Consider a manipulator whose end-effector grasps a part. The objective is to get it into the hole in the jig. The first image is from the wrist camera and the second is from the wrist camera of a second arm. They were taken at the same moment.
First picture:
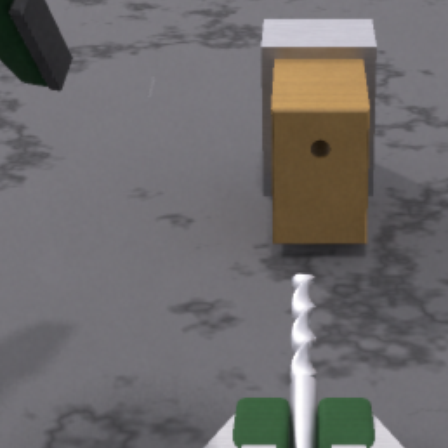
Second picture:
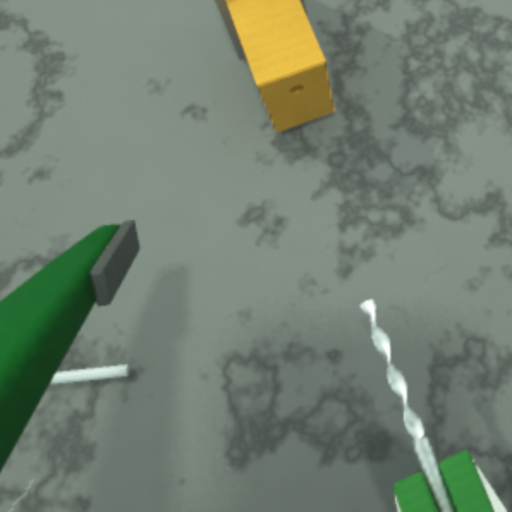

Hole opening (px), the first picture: x=320, y=149
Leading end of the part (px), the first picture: x=303, y=278
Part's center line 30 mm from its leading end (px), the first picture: x=303, y=401
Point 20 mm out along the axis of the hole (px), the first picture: x=322, y=196
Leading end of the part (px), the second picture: x=366, y=302
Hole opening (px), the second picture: x=296, y=89
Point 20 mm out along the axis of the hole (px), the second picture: x=324, y=160
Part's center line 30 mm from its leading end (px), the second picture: x=426, y=458
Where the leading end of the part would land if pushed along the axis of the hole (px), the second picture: x=283, y=87
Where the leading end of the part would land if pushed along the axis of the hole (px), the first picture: x=303, y=134

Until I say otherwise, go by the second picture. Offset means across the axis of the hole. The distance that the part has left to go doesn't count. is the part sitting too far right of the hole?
no

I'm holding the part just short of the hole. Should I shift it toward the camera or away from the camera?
I should shift it away from the camera.

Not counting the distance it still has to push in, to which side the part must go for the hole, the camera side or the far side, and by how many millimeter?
To the far side, 3 mm.
